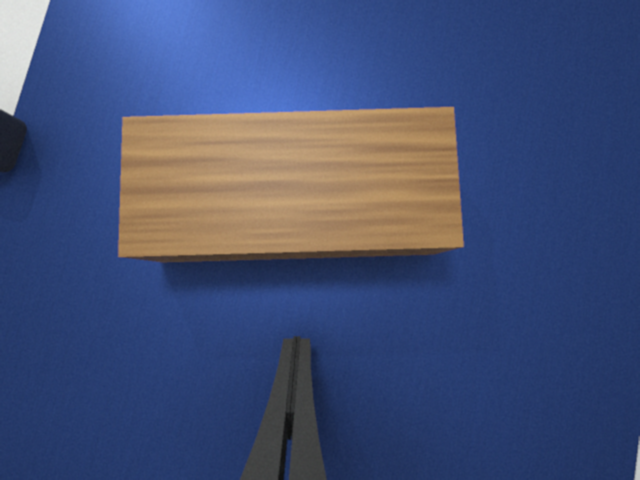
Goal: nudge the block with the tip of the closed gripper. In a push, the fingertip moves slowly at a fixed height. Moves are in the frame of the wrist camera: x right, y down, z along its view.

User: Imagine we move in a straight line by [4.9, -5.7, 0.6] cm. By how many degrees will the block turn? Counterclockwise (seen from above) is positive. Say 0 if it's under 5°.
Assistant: 19
